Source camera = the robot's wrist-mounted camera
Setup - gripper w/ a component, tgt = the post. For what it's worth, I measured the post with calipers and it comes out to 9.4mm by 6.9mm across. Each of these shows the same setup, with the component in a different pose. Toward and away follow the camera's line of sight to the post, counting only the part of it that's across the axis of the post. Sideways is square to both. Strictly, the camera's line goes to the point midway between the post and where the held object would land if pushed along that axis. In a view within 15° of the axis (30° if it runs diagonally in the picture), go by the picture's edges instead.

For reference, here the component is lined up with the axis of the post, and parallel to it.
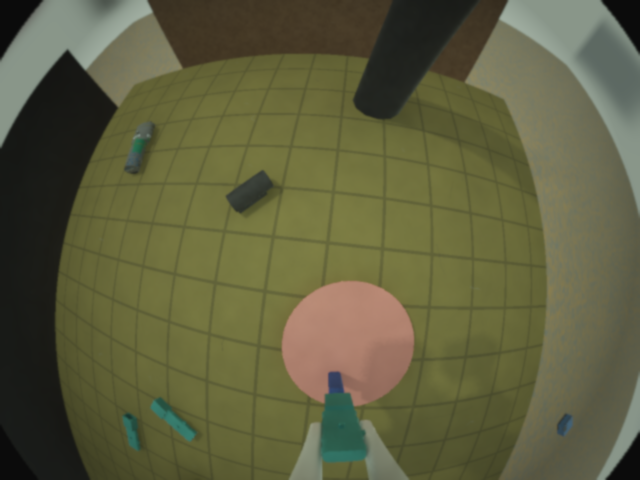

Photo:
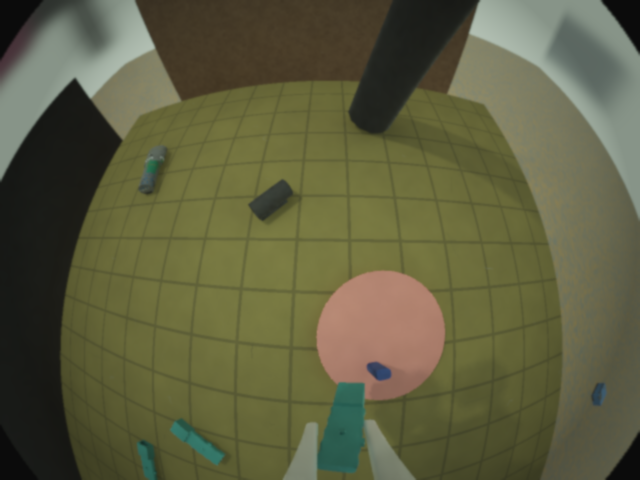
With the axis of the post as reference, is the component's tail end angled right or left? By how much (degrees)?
11° left
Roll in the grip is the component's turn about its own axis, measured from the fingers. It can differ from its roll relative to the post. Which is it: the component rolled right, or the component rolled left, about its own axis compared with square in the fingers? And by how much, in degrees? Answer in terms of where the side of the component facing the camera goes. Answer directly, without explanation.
3° left
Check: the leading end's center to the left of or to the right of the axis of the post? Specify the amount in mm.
19 mm left
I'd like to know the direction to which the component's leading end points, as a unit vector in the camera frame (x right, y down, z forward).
[0.22, -0.13, 0.97]

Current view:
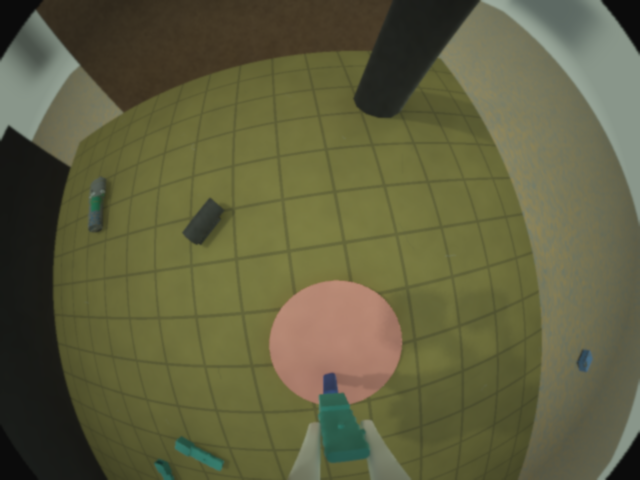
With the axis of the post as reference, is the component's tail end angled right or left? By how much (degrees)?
5° right
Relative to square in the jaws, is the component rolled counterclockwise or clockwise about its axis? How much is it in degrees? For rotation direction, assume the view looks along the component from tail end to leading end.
0°
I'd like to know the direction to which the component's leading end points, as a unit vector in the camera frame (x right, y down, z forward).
[-0.09, 0.23, 0.97]

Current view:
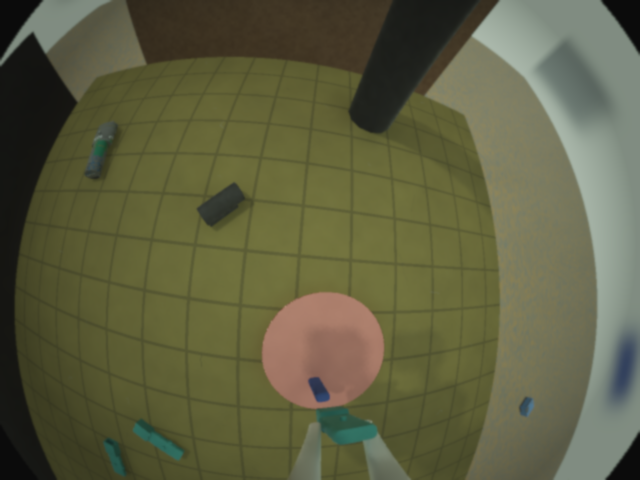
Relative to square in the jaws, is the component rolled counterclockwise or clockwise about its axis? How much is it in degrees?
4° counterclockwise
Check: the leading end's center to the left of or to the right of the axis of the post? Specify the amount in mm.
2 mm left
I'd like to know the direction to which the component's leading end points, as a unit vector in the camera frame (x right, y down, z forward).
[-0.17, 0.56, 0.81]

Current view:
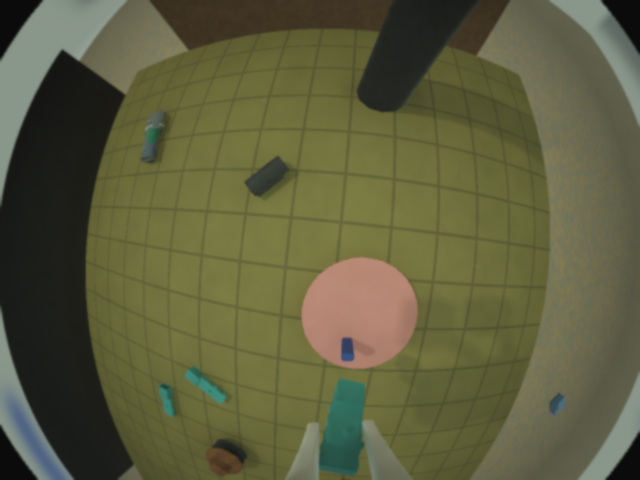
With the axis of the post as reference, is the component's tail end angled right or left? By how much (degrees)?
7° left
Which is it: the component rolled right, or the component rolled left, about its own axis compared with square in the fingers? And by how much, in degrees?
15° right
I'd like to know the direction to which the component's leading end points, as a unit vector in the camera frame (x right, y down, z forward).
[0.18, -0.20, 0.96]

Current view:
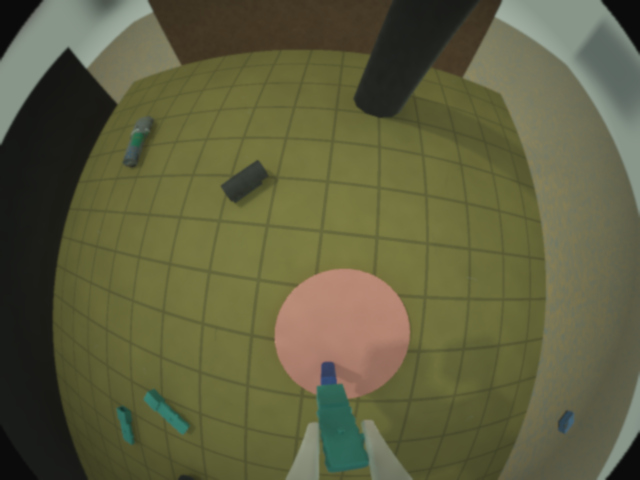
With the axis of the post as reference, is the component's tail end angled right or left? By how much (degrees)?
6° right
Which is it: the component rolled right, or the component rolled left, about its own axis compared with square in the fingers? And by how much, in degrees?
1° right
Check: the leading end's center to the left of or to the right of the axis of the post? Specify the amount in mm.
0 mm
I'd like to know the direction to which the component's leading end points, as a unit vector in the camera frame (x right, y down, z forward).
[-0.12, -0.07, 0.99]

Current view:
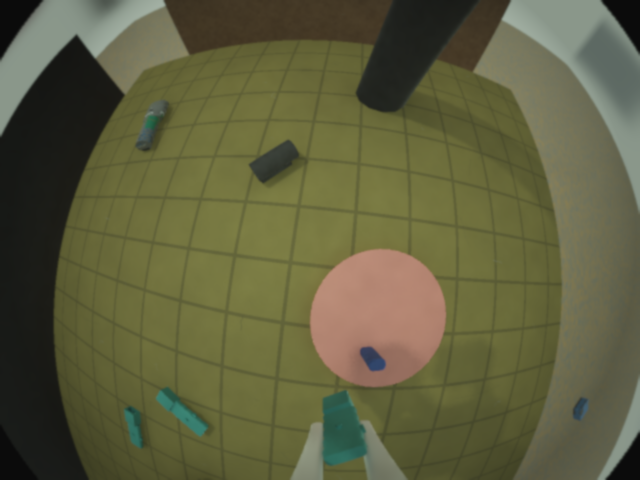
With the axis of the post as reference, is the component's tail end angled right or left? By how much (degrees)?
0°
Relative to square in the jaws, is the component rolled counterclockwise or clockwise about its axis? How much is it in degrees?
21° counterclockwise
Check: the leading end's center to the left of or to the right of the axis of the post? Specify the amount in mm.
27 mm left
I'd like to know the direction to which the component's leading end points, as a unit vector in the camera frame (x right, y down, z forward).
[0.01, 0.22, 0.97]
